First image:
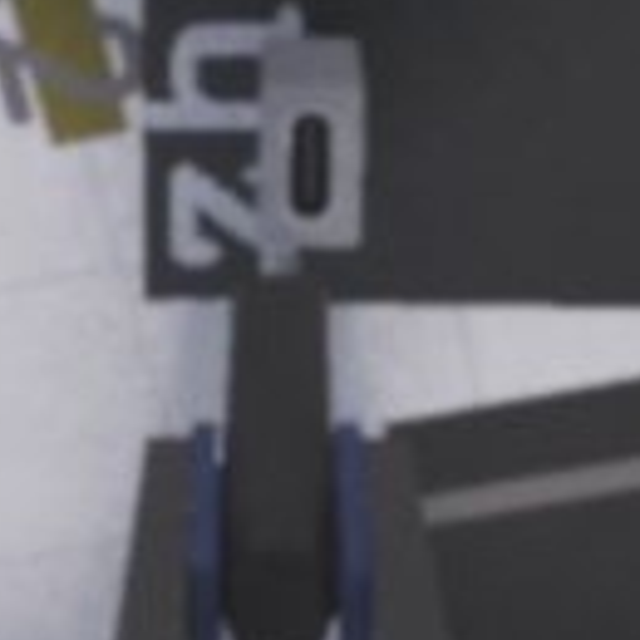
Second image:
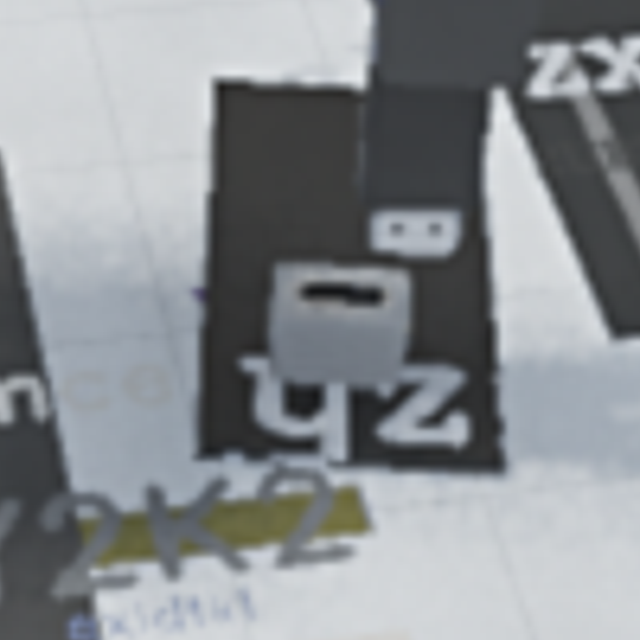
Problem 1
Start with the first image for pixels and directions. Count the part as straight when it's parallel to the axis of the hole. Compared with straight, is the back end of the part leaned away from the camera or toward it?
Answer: Toward the camera

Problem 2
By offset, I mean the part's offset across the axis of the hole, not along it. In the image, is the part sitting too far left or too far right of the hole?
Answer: Left

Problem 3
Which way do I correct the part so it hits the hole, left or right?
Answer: right

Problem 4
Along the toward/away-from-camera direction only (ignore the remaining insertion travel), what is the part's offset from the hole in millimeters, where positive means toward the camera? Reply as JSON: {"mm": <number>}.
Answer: {"mm": -5.8}

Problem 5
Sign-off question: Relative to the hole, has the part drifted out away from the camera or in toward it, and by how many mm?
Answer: Out away from the camera, 5.8 mm
